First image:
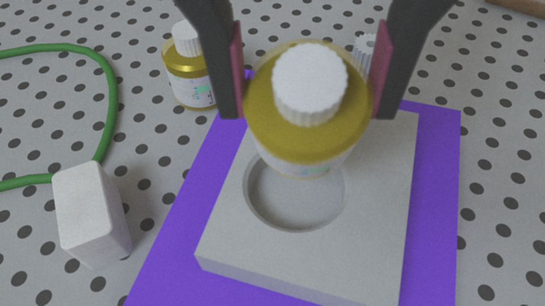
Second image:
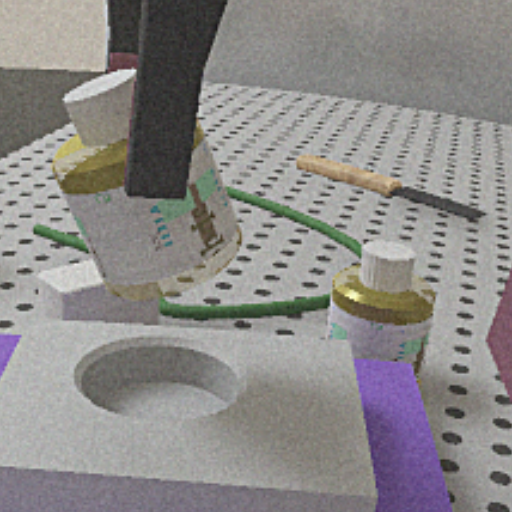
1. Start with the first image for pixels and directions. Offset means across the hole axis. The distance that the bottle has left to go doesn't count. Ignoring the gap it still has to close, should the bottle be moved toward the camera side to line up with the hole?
Yes
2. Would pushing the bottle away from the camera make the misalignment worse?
Yes
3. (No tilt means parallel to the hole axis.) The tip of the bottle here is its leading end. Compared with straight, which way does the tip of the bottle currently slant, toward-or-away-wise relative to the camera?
Away from the camera
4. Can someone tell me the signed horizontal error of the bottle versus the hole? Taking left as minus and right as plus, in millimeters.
+2 mm
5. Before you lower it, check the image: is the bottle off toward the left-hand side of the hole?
No
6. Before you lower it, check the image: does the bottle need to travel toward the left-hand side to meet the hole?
Yes
